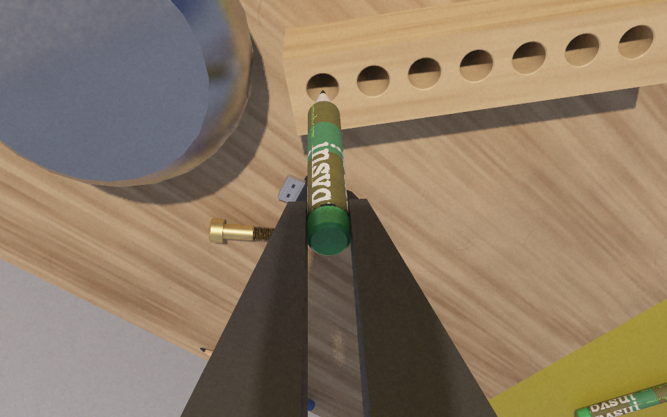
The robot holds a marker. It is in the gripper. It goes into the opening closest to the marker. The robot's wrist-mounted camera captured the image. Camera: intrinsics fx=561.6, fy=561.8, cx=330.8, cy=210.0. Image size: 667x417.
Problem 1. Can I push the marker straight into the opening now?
Yes. It's lined up and straight, so push it straight in.
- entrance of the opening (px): (322, 89)
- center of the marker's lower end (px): (322, 91)
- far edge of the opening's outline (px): (323, 104)
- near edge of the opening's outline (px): (322, 74)
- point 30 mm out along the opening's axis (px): (324, 128)
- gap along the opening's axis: 3 mm
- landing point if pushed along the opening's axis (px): (322, 88)
